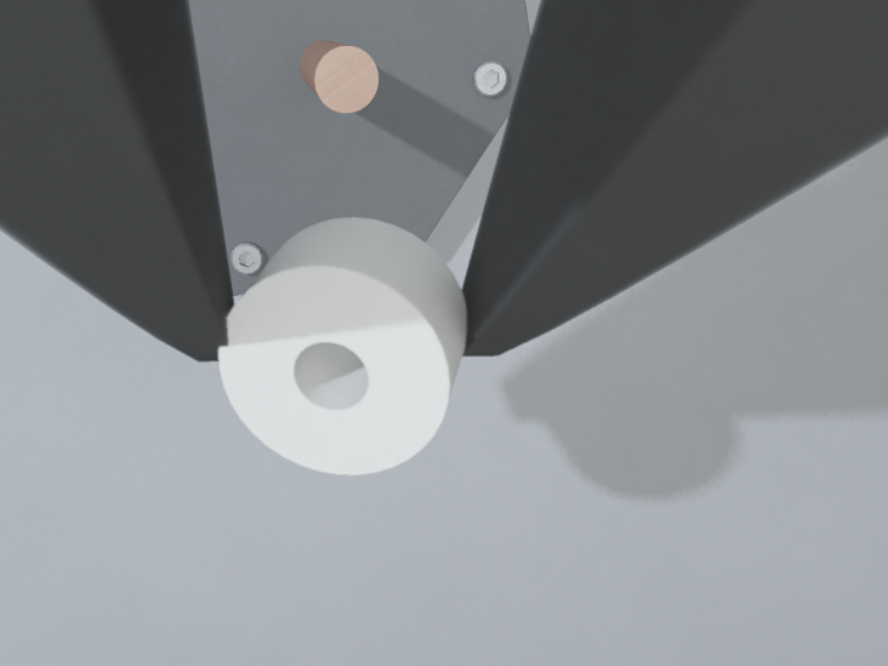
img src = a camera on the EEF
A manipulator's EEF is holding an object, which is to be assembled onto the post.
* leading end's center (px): (361, 318)
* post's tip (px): (346, 79)
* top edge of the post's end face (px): (347, 45)
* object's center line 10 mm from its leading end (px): (341, 356)
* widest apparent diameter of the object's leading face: 213 px
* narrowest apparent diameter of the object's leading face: 187 px
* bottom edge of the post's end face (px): (346, 113)
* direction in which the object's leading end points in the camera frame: [0.27, -0.51, 0.81]
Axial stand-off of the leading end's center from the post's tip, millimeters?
Can't tell exactly from nearly end-on: probably 4 to 19 mm. A side view would settle it.
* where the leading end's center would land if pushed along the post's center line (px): (349, 285)
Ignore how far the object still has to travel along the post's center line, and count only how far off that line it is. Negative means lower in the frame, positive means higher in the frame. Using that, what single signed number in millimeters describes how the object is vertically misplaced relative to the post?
-27 mm
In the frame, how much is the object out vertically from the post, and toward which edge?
27 mm, toward the bottom edge
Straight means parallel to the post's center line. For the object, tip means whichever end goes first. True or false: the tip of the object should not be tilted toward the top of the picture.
True
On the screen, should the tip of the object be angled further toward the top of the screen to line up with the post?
No
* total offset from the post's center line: 27 mm
